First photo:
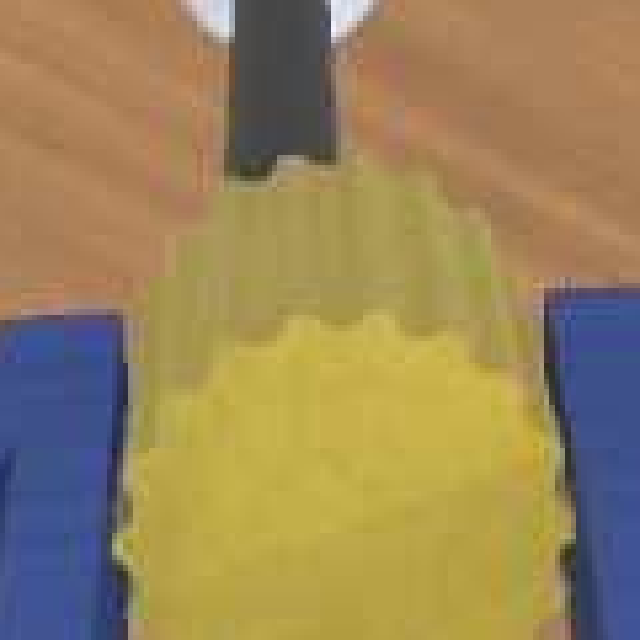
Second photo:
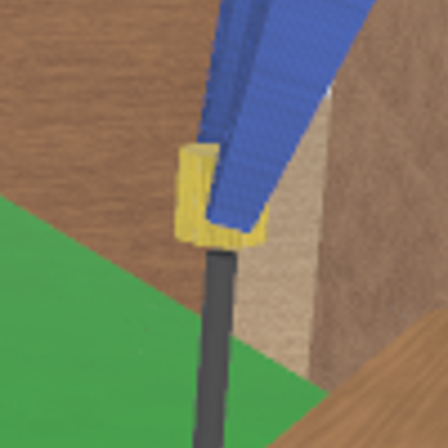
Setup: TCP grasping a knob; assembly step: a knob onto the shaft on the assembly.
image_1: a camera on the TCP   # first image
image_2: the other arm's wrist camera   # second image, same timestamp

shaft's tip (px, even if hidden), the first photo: (283, 328)
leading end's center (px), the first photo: (331, 345)
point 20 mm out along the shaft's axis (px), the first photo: (286, 572)
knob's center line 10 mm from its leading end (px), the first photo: (340, 459)
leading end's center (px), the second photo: (220, 237)
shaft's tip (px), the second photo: (222, 253)
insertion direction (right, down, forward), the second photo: [-0.06, 0.96, 0.26]
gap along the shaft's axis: 0.24 cm
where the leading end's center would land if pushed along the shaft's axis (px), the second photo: (219, 250)
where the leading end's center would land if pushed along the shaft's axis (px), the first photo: (329, 321)
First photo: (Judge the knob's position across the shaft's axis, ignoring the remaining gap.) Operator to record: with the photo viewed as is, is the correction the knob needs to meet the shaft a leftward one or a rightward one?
Leftward
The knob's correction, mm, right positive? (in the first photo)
-1.9 mm
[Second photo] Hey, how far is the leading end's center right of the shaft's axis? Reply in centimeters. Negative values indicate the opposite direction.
-0.05
